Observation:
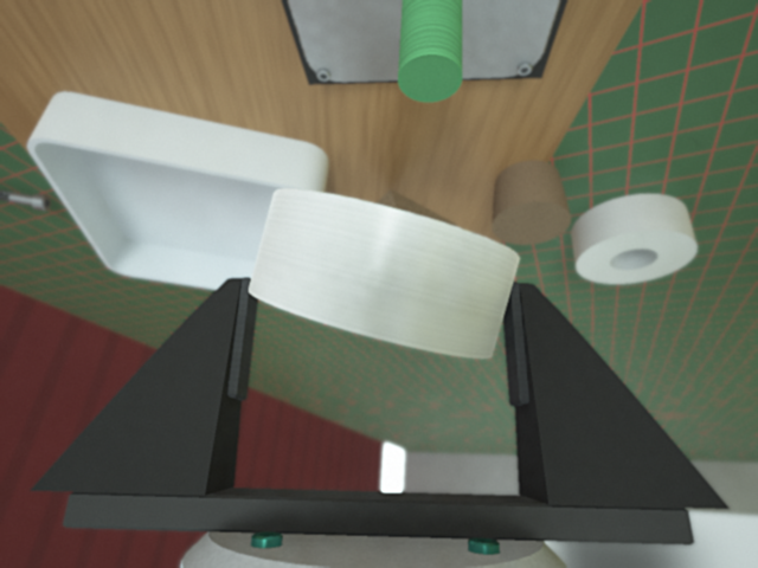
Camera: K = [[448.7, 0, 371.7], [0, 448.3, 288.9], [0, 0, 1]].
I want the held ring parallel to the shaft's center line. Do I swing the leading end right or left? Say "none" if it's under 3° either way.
left

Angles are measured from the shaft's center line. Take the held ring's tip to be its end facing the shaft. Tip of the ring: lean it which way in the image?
Left

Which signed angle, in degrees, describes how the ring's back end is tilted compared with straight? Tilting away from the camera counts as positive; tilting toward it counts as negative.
+18°

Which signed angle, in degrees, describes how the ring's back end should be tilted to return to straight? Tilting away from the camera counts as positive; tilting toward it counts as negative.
-18°

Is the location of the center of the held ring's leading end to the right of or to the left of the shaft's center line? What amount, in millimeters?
5.9 mm left

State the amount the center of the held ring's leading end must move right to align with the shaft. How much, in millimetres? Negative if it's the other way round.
5.9
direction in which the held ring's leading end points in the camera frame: [0.26, -0.96, -0.03]
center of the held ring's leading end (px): (395, 227)
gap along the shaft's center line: 21.9 mm
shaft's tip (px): (429, 80)

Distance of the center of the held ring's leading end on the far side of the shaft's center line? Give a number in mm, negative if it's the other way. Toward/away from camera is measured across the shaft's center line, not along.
21.5

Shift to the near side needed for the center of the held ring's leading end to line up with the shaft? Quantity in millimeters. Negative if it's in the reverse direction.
21.5
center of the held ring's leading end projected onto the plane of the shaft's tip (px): (399, 145)
